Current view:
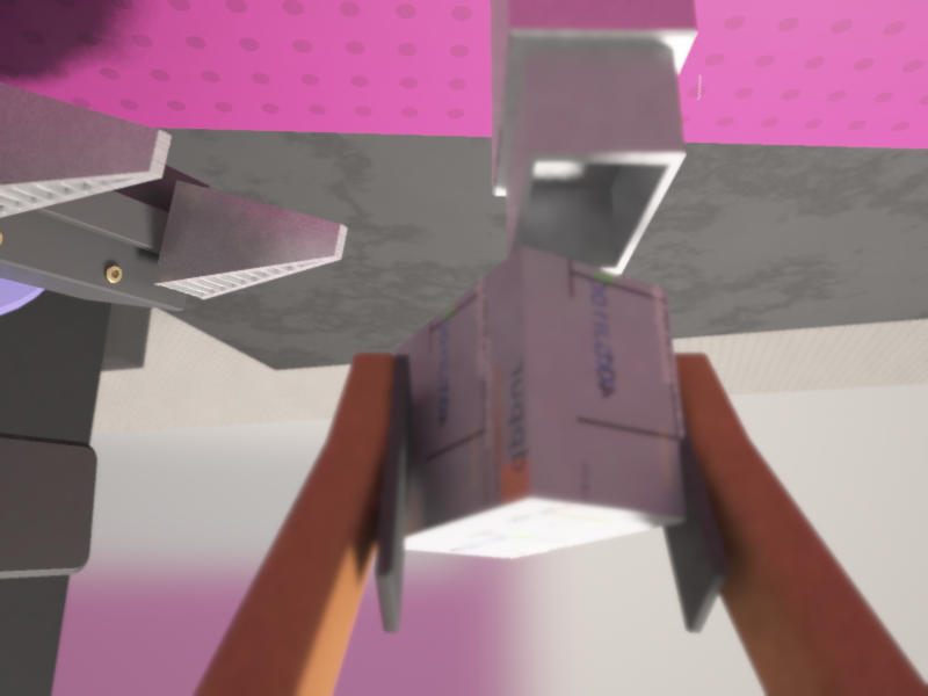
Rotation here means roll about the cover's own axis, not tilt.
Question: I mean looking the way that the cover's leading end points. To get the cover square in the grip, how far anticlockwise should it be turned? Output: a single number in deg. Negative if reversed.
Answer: 29.3
